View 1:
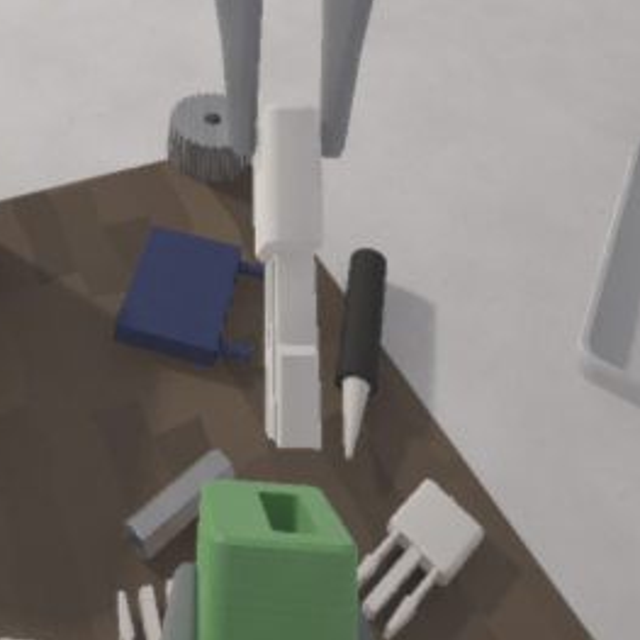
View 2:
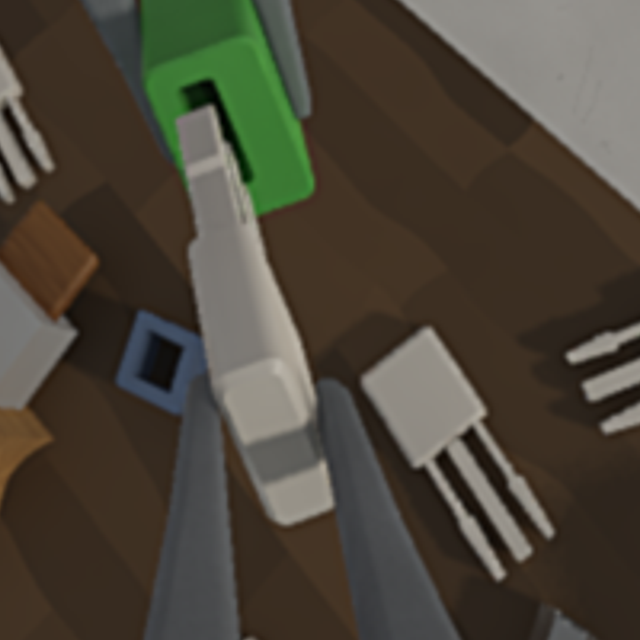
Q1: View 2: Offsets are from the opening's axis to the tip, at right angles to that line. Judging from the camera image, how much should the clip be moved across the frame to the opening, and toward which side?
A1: 0.9 mm toward the right

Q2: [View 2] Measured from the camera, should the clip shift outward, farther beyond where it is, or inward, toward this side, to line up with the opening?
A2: Outward

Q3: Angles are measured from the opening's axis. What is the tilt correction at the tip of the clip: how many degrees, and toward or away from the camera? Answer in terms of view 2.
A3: 6° away from the camera

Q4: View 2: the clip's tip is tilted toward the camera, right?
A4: yes

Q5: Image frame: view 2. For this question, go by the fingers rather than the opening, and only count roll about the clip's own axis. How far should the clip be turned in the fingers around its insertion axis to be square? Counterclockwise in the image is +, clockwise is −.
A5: -23°

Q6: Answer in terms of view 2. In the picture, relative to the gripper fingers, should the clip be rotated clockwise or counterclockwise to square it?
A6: It should be rotated clockwise.

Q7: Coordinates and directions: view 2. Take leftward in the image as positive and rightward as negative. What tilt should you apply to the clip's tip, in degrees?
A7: -4°
